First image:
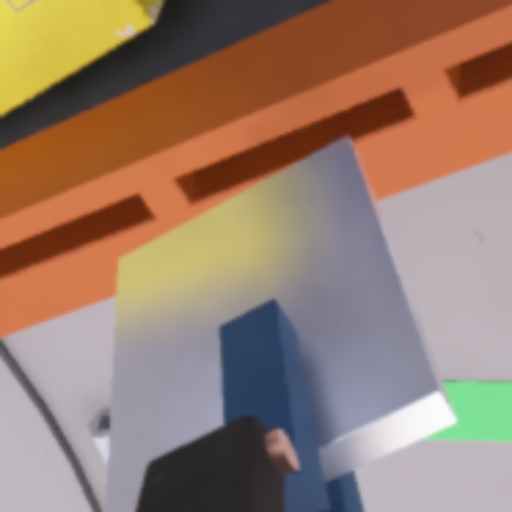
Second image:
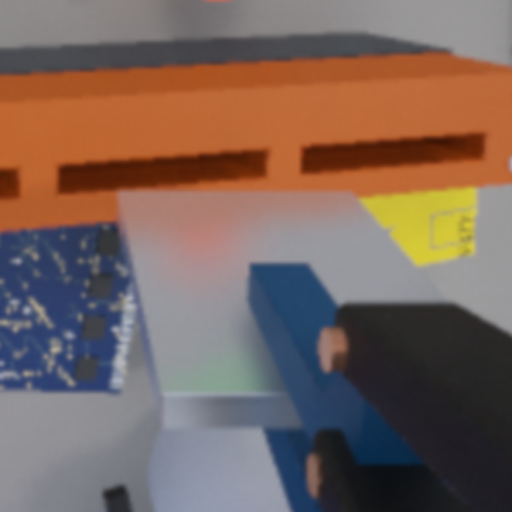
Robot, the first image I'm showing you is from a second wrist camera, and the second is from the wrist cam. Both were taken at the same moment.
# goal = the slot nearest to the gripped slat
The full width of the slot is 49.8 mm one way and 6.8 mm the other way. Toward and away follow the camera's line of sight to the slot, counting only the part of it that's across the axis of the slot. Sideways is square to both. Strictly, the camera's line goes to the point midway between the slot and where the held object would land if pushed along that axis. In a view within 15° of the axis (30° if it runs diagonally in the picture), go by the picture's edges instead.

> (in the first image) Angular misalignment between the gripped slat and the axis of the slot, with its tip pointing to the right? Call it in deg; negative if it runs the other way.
-9.6
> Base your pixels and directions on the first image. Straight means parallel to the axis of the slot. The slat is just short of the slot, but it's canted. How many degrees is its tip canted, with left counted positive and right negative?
+9.6°
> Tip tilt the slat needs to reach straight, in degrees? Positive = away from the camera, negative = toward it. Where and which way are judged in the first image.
-12.9°
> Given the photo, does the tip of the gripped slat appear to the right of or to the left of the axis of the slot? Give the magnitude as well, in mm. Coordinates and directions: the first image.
7.1 mm left
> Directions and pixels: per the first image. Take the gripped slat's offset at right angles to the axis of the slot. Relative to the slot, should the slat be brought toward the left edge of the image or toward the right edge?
It should be brought toward the right edge.
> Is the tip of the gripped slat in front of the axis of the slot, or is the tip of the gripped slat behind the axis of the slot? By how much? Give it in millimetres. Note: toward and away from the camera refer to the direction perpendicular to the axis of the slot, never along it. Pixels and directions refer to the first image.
2.7 mm behind
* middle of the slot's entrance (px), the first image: [289, 150]
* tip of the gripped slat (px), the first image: [237, 209]
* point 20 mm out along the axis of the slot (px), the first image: [277, 211]
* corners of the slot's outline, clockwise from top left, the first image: [173, 180], [400, 88], [415, 117], [190, 205]
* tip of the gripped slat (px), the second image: [232, 202]
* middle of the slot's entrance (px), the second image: [166, 172]
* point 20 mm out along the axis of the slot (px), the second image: [204, 195]
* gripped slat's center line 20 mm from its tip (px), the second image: [251, 237]
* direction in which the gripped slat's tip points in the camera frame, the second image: [0.00, -0.33, 0.94]
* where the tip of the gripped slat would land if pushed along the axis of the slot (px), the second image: [196, 180]
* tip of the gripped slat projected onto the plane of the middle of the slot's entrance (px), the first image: [251, 153]
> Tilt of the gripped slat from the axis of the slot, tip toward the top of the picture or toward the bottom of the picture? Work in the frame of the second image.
up
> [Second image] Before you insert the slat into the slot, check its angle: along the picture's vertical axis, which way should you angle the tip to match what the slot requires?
Down
